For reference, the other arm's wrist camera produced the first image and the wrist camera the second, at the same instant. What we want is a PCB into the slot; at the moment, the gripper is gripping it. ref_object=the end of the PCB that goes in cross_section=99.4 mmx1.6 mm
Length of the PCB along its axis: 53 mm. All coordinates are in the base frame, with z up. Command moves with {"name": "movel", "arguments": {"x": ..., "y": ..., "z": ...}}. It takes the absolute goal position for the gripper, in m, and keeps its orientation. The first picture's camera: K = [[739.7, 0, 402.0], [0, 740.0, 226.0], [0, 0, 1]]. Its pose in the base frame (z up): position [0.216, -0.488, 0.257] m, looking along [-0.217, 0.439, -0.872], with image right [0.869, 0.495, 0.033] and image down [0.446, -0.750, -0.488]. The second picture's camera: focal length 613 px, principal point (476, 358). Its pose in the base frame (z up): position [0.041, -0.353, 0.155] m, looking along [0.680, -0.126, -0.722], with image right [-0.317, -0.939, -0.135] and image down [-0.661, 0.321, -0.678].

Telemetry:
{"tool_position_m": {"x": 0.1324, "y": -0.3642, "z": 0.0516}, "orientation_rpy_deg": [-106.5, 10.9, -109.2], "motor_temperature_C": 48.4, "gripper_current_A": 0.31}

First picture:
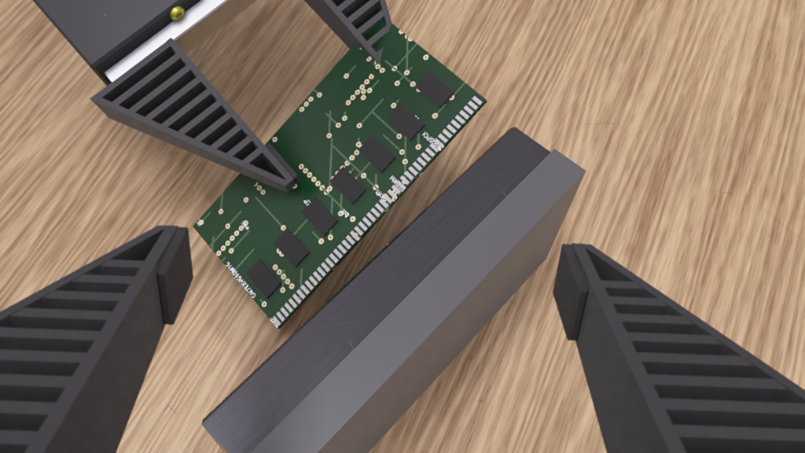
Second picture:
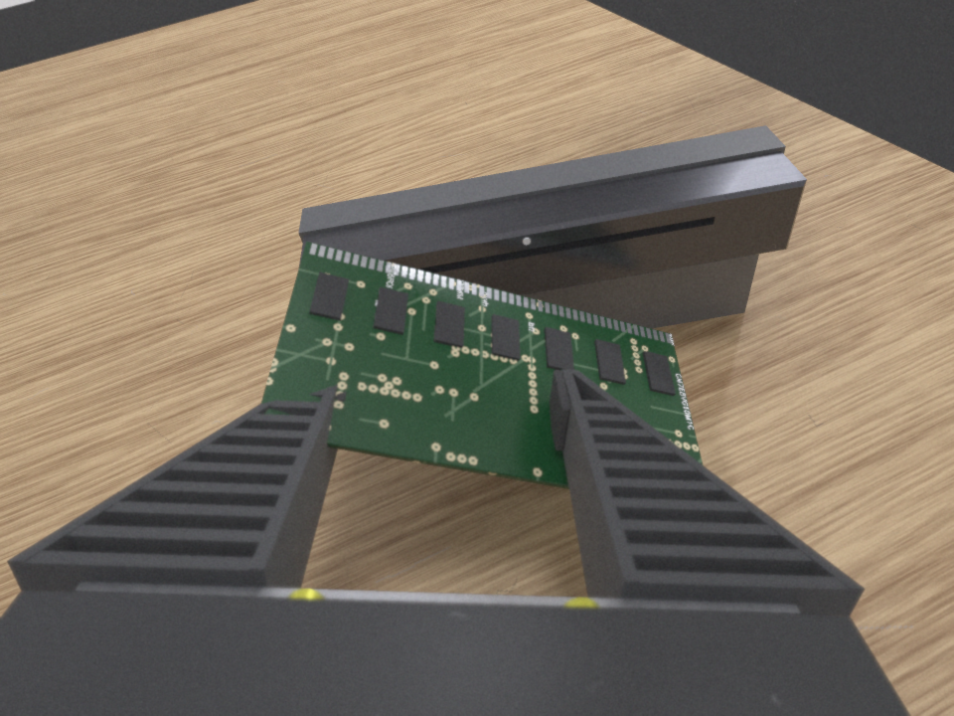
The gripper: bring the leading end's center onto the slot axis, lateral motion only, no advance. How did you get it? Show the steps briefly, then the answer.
Now at {"x": 0.1324, "y": -0.3642, "z": 0.0516}
Move by {"x": -0.0019, "y": -0.0086, "z": 0.0024}
x: 0.1324 - 0.0019 = 0.1305
y: -0.3642 - 0.0086 = -0.3728
z: 0.0516 + 0.0024 = 0.0540
Answer: {"name": "movel", "arguments": {"x": 0.1305, "y": -0.3728, "z": 0.0540}}
